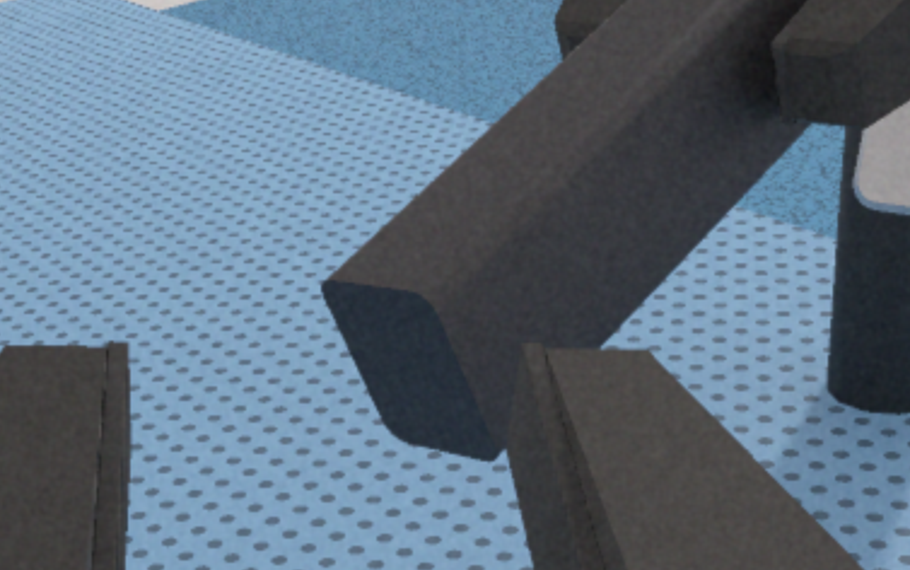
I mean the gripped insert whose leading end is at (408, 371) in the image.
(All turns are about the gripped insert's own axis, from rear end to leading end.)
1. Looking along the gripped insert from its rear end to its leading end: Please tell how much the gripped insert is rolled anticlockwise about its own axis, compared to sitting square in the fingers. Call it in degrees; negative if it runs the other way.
-9
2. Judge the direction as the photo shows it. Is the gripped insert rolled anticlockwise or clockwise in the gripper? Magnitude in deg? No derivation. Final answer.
anticlockwise, 9 degrees
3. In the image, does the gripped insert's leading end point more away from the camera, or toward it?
toward
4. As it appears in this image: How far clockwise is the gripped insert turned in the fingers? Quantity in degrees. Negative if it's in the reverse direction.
-9
